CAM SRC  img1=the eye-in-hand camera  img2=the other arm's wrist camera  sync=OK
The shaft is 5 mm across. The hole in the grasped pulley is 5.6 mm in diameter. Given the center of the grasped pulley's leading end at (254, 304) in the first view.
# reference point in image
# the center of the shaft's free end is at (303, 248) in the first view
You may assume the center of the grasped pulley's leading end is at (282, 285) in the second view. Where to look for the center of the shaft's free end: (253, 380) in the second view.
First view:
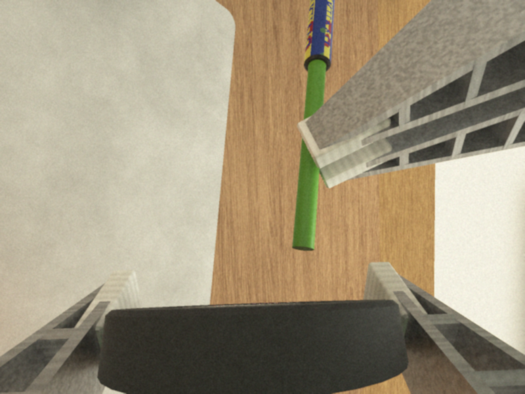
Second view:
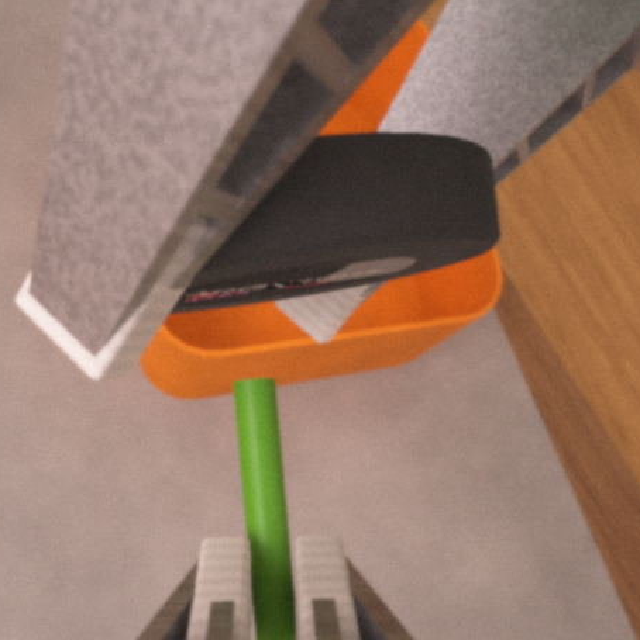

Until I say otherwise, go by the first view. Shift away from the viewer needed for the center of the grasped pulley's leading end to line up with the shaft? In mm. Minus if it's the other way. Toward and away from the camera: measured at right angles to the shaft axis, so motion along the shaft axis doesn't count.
1.5
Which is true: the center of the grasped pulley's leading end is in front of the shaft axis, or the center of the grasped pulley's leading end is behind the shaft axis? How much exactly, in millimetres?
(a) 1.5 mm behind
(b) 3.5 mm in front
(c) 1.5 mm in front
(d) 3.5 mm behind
c
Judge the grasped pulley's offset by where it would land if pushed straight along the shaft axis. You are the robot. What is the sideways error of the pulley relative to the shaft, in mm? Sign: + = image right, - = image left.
-9.3 mm
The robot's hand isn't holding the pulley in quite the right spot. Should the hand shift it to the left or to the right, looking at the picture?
It should shift it to the right.
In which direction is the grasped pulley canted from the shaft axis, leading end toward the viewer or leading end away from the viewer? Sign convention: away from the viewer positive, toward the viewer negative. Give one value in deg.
-1
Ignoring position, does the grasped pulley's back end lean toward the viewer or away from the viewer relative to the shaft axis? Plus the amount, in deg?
1 deg away
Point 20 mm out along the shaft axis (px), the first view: (295, 345)
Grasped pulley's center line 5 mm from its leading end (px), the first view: (254, 330)
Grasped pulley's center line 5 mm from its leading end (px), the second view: (276, 247)
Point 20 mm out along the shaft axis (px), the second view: (239, 214)
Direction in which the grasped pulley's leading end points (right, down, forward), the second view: [0.15, 0.98, 0.10]
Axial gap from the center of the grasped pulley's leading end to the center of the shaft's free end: 13.1 mm
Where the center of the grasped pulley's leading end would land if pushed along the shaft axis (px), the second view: (291, 383)
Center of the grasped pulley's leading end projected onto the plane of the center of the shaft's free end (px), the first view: (261, 242)
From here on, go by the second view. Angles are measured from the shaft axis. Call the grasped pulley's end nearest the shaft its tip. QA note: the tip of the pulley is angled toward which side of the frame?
Right
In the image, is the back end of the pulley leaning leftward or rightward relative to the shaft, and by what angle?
Leftward, 4°
